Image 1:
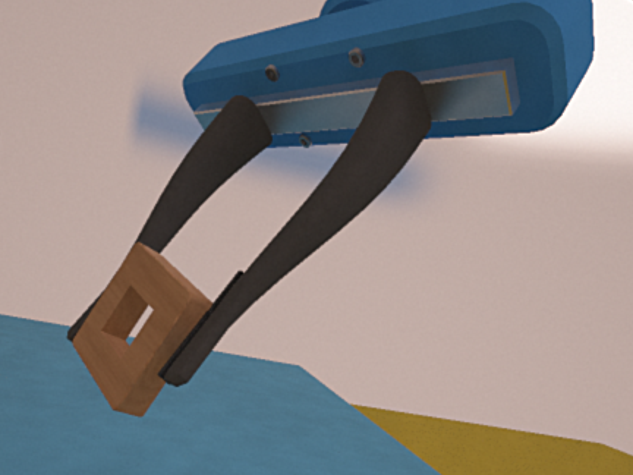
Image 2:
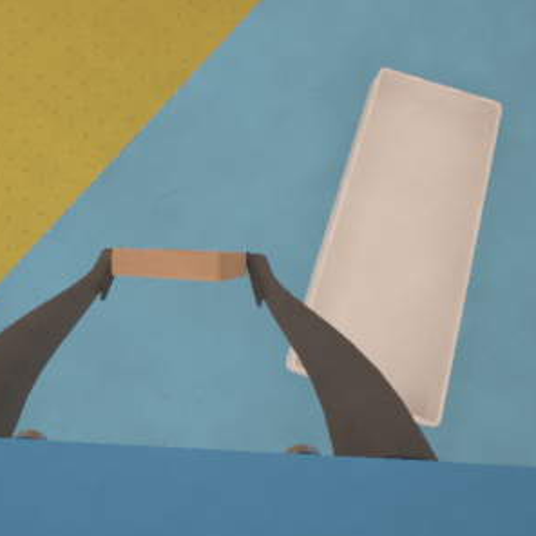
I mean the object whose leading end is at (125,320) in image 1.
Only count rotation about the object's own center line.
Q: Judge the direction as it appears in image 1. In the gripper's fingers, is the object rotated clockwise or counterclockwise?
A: clockwise
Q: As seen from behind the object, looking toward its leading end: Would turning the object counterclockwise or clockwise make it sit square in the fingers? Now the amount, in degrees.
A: 19.2 degrees clockwise
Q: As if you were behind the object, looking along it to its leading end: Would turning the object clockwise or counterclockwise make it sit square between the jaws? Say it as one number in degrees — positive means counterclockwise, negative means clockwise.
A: -19.2
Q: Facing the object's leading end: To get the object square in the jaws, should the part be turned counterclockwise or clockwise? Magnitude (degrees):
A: 19.2 degrees counterclockwise
